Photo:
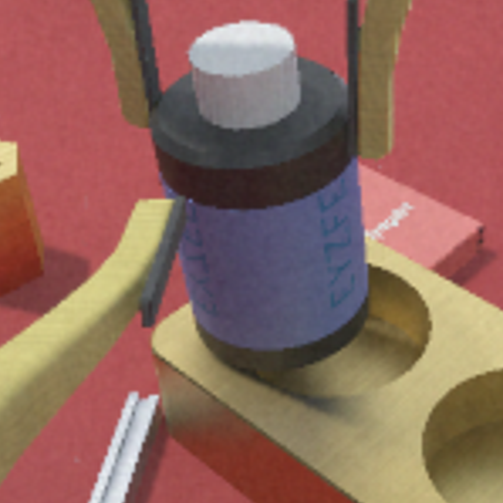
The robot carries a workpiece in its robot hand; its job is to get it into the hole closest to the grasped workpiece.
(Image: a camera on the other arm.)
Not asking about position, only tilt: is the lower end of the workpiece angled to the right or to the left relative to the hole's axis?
Right
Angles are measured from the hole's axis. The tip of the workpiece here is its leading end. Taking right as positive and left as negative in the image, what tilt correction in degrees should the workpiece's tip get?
-3°
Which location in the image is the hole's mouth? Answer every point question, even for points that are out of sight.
(333, 323)
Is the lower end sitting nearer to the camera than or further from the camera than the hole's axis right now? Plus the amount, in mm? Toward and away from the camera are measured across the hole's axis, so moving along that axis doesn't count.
Further, 3.8 mm
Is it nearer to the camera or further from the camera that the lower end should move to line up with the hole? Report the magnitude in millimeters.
Nearer, 3.8 mm
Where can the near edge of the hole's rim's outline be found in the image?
(340, 396)
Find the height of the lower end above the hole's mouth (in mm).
1.1 mm
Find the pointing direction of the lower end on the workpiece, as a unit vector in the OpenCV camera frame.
[0.07, 0.77, 0.63]
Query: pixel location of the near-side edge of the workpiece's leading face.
(285, 370)
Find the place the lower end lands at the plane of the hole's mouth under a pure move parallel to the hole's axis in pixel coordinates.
(283, 315)
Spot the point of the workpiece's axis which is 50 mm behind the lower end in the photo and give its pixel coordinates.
(255, 138)
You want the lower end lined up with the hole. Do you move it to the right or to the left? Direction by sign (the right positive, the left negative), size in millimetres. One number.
11.7
